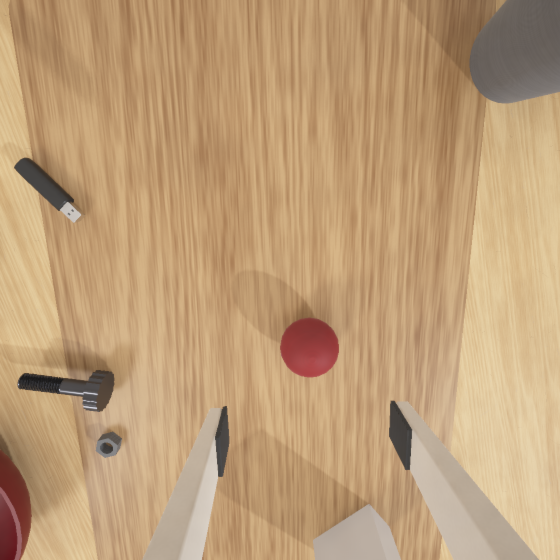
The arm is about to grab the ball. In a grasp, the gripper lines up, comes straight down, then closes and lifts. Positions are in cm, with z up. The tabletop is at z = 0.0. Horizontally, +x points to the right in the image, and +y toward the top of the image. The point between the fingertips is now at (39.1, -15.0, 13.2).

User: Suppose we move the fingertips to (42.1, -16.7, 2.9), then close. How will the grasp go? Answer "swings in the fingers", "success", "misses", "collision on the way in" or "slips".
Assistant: collision on the way in

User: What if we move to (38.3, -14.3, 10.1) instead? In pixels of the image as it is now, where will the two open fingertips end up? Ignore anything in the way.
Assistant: (221, 367) and (353, 363)

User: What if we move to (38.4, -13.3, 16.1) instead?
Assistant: (192, 431) and (404, 423)

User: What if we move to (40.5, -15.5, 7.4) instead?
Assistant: (269, 365) and (381, 361)

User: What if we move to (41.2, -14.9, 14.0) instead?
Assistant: (287, 434) and (458, 428)

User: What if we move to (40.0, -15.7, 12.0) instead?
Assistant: (256, 420) and (402, 415)

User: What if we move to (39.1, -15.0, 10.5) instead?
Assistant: (236, 386) and (370, 382)

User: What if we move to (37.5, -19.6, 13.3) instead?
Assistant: (193, 526) and (344, 521)

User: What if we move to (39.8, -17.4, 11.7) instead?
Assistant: (252, 451) and (392, 446)
